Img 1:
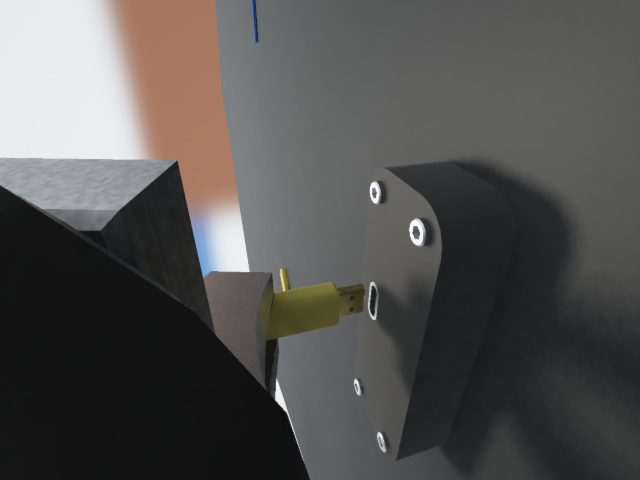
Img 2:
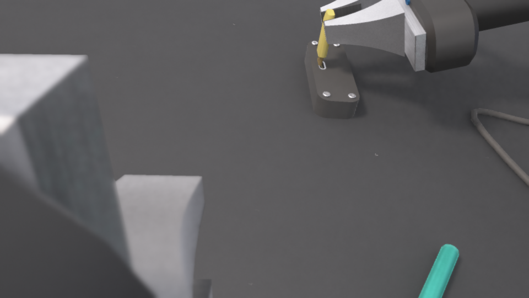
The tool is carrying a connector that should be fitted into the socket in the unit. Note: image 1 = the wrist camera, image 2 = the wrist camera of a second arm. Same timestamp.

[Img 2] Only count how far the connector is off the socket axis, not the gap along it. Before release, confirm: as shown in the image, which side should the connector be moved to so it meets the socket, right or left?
Right
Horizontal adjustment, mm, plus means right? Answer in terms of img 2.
2.0 mm
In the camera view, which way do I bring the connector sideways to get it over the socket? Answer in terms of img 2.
To the right
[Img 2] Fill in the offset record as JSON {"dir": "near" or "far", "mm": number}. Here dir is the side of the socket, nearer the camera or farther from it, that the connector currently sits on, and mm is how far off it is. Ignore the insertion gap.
{"dir": "near", "mm": 0.7}
